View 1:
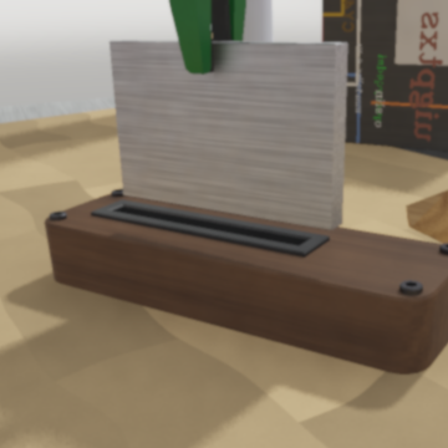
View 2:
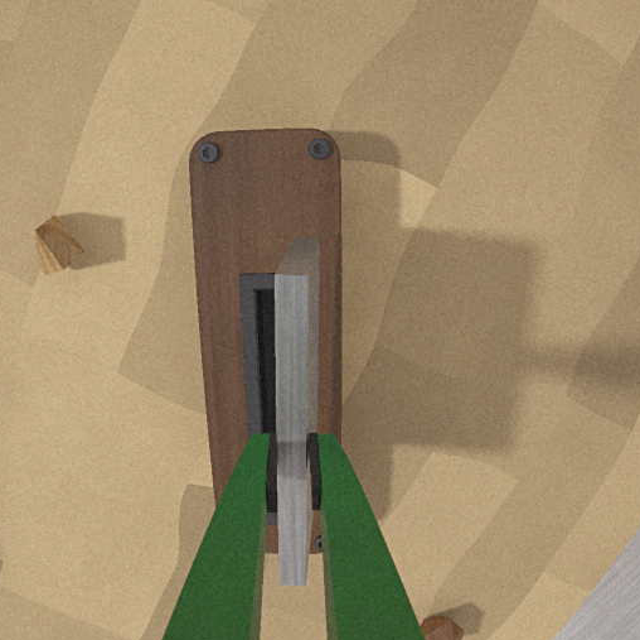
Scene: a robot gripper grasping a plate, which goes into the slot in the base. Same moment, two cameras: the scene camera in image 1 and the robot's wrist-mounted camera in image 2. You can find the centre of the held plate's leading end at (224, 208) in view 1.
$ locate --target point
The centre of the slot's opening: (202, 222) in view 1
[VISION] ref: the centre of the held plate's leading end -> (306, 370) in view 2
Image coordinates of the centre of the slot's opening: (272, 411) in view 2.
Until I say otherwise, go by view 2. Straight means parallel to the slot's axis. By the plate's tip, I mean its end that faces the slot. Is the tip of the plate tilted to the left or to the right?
The tip is tilted to the right.

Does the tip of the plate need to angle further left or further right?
Further left
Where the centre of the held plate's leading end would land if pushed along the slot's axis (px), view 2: (307, 358)
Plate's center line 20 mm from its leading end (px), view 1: (221, 134)
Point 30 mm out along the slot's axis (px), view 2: (263, 463)

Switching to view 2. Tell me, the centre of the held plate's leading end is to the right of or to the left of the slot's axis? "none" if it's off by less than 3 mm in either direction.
Right

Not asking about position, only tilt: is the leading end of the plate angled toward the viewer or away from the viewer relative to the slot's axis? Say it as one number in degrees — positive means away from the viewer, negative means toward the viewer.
-1
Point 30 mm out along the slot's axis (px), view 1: (195, 122)

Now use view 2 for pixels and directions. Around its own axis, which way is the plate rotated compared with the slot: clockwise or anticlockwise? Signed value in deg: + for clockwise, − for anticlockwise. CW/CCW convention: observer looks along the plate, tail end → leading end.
+1
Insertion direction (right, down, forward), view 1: [0.03, 0.91, 0.42]

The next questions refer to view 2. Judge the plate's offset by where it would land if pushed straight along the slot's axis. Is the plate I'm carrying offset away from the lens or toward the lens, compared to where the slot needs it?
It's offset toward the lens.

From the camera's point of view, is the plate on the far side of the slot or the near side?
The near side
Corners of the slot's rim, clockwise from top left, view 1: (109, 209), (122, 204), (309, 237), (298, 244)
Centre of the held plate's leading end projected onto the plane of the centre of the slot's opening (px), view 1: (225, 241)

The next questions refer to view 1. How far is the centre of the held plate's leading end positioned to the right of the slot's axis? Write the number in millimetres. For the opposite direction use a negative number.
+6.4

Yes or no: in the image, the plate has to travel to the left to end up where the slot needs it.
Yes

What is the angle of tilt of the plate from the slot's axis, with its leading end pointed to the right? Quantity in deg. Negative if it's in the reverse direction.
-1
